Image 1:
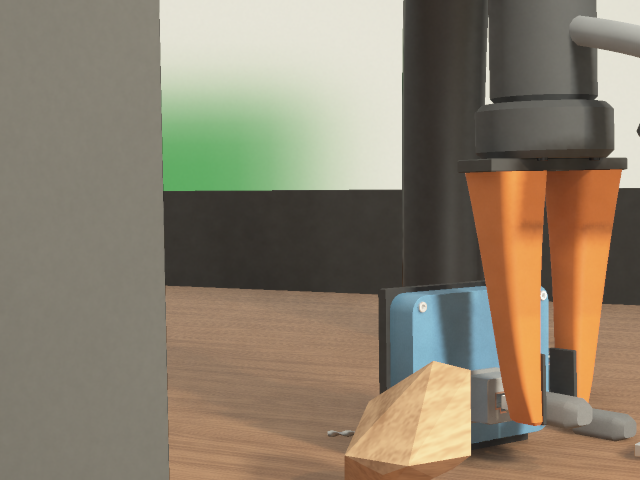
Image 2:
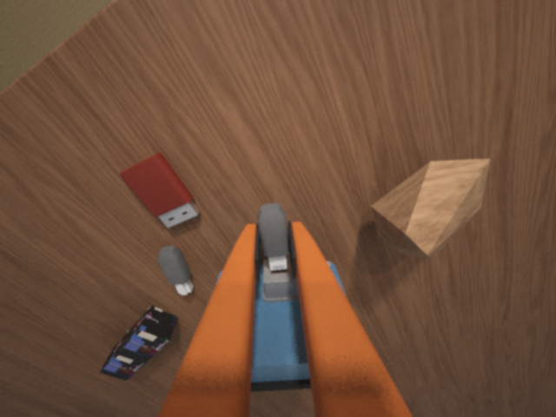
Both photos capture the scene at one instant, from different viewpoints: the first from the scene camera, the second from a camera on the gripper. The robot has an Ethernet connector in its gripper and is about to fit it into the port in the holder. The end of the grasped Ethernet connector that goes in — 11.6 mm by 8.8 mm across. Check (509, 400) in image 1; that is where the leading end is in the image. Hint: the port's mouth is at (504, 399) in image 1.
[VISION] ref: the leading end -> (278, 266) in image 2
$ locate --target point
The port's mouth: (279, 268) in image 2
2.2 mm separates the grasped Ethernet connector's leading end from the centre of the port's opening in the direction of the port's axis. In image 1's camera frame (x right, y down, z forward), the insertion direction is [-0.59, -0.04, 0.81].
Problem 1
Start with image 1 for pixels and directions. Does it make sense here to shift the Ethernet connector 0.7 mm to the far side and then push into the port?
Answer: Not yet. That move goes the wrong way. Tilt the Ethernet connector's rear end 3 degrees to the near side, pivoting on its leading end. Shift the Ethernet connector 0.7 mm to the near side. Then guide it straight in.
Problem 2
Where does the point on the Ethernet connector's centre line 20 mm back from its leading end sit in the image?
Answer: (539, 406)
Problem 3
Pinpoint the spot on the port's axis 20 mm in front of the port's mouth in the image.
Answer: (533, 405)
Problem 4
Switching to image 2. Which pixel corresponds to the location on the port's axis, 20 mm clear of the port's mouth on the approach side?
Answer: (278, 247)
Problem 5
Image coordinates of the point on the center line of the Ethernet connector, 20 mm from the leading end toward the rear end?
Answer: (275, 244)
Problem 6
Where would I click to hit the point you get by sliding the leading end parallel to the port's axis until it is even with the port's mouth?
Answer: (279, 268)
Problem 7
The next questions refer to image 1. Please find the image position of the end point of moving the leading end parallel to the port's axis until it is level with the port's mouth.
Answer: (505, 399)
